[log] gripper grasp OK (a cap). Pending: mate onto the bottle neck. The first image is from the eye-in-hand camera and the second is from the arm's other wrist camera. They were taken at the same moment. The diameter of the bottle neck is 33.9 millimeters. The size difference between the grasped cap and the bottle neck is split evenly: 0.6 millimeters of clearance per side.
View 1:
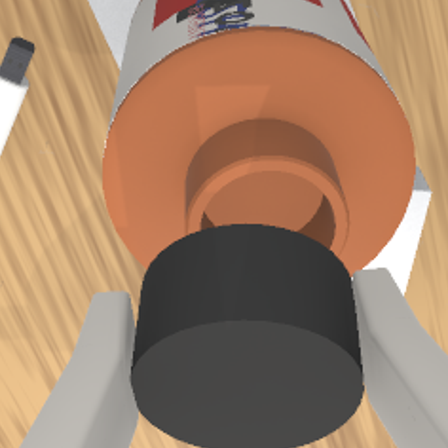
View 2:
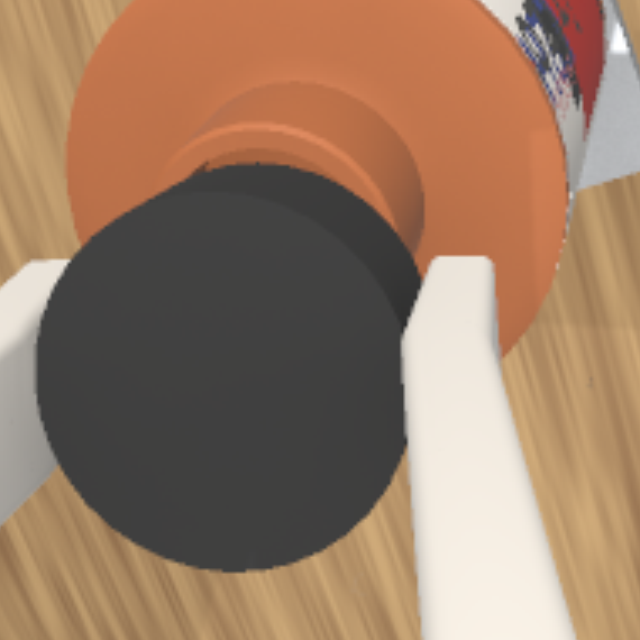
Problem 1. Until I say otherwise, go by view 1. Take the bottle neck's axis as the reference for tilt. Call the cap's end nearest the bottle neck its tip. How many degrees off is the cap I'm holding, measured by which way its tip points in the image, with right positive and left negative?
5°
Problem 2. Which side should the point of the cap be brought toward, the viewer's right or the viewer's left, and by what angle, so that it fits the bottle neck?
The viewer's left, 5°
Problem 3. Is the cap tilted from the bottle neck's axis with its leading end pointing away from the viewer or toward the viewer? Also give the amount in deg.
12° toward
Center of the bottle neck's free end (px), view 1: (268, 230)
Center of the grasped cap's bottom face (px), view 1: (247, 298)
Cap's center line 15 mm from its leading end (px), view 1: (247, 363)
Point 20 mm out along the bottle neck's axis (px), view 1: (276, 287)
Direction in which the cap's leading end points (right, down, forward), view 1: [-0.03, -0.52, 0.85]
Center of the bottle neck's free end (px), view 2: (266, 254)
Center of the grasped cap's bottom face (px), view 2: (262, 336)
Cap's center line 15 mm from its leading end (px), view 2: (232, 371)
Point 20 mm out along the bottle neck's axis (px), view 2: (221, 323)
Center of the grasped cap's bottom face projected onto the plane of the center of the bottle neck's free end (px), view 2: (310, 255)
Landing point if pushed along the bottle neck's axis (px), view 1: (240, 232)
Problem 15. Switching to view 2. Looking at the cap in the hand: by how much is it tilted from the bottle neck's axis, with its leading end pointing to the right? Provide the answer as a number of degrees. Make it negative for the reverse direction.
-5
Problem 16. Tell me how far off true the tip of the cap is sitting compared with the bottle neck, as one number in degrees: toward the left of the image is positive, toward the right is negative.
5°
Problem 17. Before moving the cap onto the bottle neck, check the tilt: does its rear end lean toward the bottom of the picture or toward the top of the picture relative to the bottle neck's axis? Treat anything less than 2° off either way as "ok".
Up
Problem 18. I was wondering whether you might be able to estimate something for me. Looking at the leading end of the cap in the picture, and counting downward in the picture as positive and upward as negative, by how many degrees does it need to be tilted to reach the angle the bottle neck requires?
-12°
